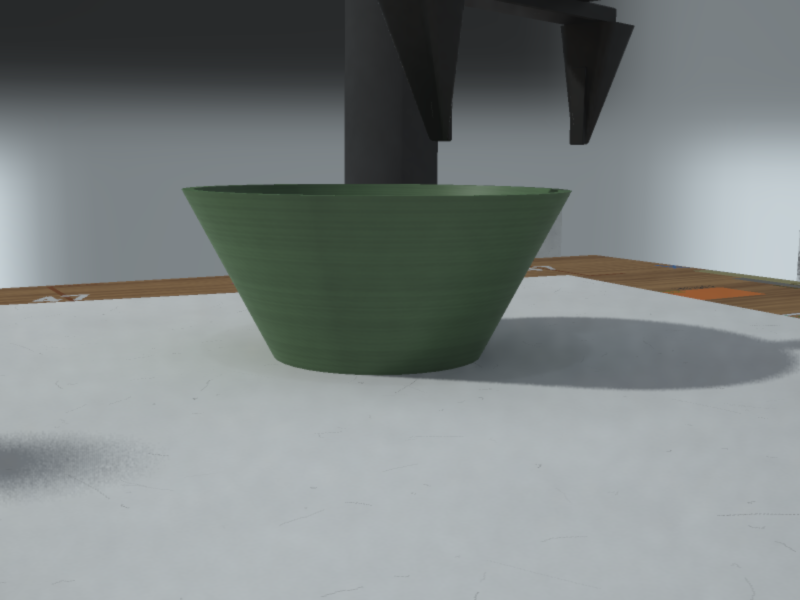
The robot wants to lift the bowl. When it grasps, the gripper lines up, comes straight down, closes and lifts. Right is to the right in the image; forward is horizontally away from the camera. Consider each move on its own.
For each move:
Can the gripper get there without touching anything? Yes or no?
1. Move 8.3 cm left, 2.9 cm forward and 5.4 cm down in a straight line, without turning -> No
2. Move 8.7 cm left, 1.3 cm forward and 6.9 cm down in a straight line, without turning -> No
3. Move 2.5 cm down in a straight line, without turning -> Yes
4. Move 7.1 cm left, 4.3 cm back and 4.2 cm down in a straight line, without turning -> No
